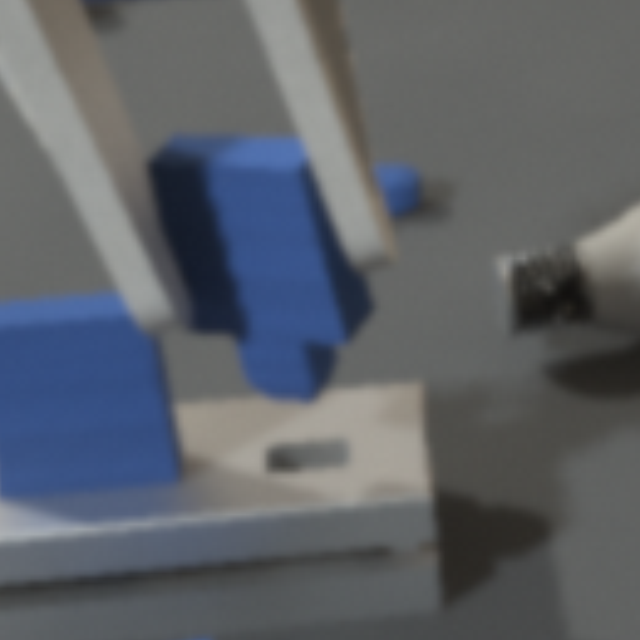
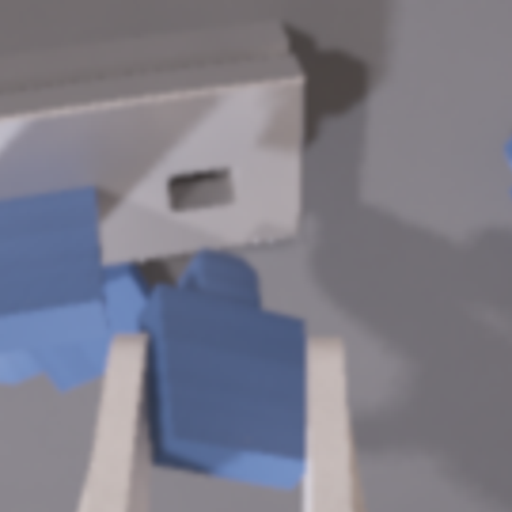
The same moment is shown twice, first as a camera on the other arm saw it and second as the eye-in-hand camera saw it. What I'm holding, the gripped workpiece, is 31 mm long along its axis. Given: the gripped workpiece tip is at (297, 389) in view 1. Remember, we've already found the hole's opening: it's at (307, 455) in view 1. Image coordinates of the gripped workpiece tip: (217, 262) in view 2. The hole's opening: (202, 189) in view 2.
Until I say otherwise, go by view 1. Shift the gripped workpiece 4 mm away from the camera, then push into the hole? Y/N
No. Swing the gripped workpiece's tail end 7 degrees right and 5 degrees away from the camera, pivoting on its tip. Roll it 27 degrees counterclockwise, as seen from its tail end. Then make that move, and slide it straight in.
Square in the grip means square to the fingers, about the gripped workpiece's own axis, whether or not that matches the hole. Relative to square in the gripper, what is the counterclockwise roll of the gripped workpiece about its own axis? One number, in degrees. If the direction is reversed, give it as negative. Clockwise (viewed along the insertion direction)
-27
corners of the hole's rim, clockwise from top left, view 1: (266, 445), (349, 437), (350, 466), (264, 474)
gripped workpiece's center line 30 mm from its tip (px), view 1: (236, 155)
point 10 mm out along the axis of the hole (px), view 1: (299, 379)
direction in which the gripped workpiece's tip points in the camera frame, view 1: [0.13, 0.86, 0.48]
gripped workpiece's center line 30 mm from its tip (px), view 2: (234, 460)
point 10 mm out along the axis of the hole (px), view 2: (215, 238)
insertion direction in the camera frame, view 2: [-0.24, -0.71, 0.66]
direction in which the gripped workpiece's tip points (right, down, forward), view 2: [-0.12, -0.79, 0.60]
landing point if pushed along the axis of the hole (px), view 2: (203, 210)
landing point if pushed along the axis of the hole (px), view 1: (306, 472)
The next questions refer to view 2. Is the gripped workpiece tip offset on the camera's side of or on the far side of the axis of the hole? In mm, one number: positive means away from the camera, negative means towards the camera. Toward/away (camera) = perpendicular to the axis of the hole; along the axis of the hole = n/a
4
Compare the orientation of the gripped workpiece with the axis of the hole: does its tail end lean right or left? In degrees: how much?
left, 8 degrees
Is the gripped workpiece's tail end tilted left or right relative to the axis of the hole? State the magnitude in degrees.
left, 8 degrees
